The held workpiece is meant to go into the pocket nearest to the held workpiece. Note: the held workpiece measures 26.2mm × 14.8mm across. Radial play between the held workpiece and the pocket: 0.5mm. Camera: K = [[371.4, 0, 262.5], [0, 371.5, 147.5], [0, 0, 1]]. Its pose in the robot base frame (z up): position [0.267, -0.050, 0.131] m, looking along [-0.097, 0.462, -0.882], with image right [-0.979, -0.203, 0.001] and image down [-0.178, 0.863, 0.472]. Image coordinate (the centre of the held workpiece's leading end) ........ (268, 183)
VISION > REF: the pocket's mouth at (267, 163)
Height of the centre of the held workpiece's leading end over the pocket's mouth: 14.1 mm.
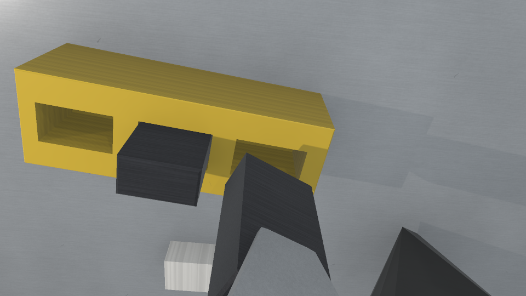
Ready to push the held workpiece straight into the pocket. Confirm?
No. Roll the held workpiece 19° anticlockwise, as seen from its tail end. Then slide it straight in.
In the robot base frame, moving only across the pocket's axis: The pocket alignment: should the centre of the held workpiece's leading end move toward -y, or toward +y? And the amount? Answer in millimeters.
0.0 mm
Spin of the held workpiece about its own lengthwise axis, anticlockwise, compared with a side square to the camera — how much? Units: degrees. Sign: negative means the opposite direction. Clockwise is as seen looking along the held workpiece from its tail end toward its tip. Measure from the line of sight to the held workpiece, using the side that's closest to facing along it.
-33
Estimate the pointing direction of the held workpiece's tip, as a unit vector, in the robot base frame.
[0.00, 0.00, -1.00]
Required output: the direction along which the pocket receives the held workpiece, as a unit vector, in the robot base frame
[0.00, 0.00, -1.00]
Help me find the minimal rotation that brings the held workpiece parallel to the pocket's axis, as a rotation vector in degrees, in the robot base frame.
[0, 0, 0]
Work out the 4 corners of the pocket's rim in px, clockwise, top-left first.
(236, 139), (307, 152), (297, 186), (229, 174)
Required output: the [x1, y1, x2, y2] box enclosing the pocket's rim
[229, 139, 307, 186]
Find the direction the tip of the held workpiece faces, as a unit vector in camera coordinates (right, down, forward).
[0.00, -0.47, 0.88]
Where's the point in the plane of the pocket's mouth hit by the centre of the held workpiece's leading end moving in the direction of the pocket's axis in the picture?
(267, 163)
